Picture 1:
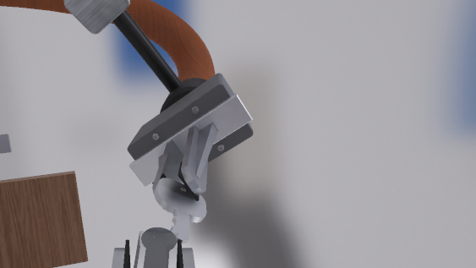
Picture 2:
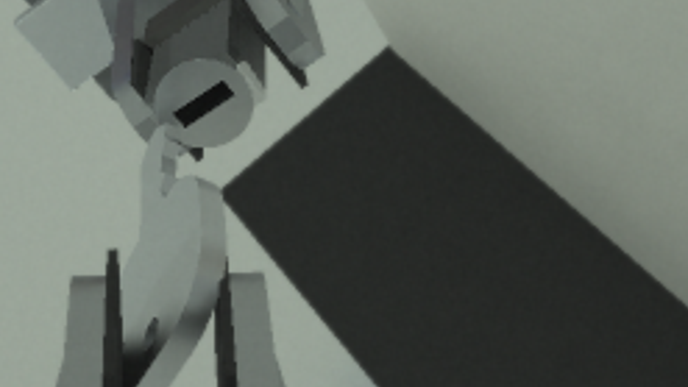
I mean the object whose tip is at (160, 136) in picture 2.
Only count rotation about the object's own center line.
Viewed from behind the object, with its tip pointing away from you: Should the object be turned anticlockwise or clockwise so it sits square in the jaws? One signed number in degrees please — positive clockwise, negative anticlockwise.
-27.4
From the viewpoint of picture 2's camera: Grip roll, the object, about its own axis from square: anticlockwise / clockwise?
Clockwise
